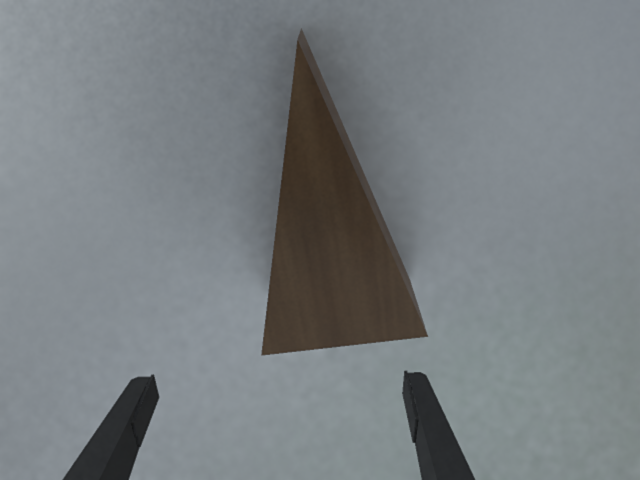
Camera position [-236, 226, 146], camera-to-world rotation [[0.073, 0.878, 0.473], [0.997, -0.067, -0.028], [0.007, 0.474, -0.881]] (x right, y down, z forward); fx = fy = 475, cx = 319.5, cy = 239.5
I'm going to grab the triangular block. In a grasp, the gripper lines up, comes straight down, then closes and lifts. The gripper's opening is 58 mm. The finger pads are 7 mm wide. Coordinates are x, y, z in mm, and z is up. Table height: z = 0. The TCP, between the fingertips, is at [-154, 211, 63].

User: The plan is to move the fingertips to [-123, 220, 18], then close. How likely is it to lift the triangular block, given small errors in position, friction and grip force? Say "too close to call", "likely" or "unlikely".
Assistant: unlikely

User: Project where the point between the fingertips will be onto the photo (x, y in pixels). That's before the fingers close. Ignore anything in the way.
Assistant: [323, 353]

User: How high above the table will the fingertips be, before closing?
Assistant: 18 mm
